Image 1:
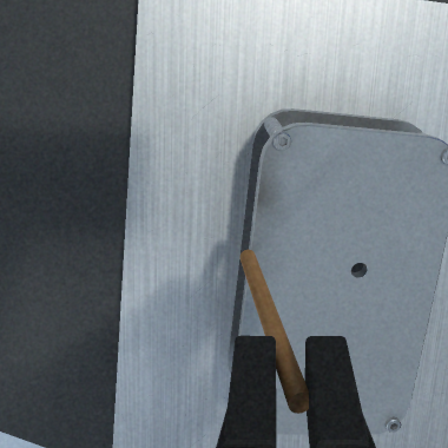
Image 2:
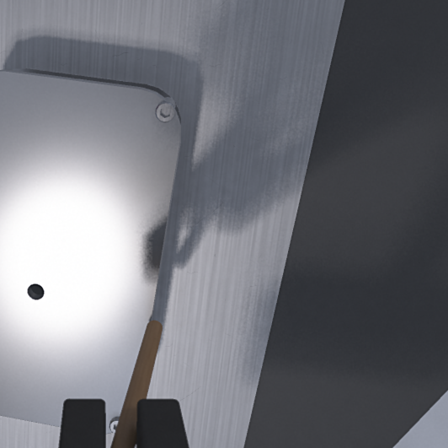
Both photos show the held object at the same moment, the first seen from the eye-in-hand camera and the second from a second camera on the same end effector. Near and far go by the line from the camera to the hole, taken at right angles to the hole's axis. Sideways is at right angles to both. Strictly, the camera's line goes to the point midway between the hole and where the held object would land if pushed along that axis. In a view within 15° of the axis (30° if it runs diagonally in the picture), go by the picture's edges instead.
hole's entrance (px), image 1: (359, 270)
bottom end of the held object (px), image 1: (247, 256)
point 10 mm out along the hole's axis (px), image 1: (368, 285)
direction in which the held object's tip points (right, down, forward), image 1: [-0.20, -0.28, 0.94]
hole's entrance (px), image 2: (35, 291)
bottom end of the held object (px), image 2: (154, 327)
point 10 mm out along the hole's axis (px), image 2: (27, 305)
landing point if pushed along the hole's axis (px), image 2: (155, 323)
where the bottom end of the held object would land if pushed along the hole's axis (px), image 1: (246, 253)
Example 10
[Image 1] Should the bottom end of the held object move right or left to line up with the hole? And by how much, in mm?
right, 31 mm
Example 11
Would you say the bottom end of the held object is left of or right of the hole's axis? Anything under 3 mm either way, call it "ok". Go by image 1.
left
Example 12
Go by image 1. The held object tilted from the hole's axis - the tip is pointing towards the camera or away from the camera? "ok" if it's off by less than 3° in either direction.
ok
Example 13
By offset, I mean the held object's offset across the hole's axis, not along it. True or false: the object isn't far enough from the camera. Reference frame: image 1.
True
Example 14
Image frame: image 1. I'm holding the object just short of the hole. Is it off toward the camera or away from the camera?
It's off toward the camera.
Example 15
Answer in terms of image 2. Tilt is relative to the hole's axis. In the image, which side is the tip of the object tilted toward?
Right
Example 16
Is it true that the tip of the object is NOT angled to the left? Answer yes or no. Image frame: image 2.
yes
